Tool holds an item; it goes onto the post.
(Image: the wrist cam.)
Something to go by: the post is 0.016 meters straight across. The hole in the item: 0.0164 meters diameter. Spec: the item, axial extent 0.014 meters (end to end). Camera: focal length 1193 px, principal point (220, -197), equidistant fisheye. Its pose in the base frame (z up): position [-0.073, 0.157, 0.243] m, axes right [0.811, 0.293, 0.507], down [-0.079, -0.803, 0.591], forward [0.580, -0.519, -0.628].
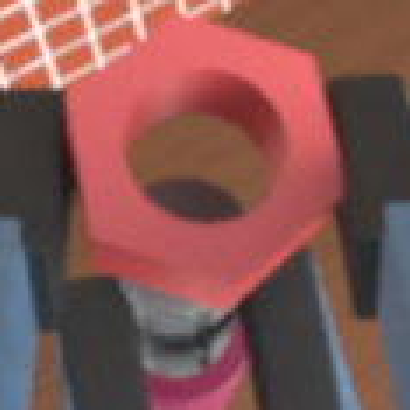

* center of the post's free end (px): (184, 242)
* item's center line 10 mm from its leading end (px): (202, 155)
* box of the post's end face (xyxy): [117, 179, 252, 307]
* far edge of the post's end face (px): (191, 180)
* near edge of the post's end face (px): (177, 306)
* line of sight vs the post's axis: 14°
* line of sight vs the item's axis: 17°
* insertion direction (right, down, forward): [-0.05, 0.58, 0.82]
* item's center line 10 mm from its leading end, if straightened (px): (197, 154)
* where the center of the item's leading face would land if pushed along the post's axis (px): (194, 185)

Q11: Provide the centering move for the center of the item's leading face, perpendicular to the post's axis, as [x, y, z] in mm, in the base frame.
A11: [-3.4, -2.6, 5.1]

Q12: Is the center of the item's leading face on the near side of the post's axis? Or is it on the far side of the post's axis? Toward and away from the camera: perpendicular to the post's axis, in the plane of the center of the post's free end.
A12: far side

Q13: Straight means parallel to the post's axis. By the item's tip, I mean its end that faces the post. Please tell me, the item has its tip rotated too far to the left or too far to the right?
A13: Too far to the left.

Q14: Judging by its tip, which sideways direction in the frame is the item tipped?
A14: Left

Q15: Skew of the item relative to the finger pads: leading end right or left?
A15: left

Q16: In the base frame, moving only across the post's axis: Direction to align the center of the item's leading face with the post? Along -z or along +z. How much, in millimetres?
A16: 5.1 mm +z

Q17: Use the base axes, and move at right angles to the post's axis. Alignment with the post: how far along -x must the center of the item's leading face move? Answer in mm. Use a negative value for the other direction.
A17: 3.4

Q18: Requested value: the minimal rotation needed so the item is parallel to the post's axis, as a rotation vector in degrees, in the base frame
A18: [-1, -1, 2]
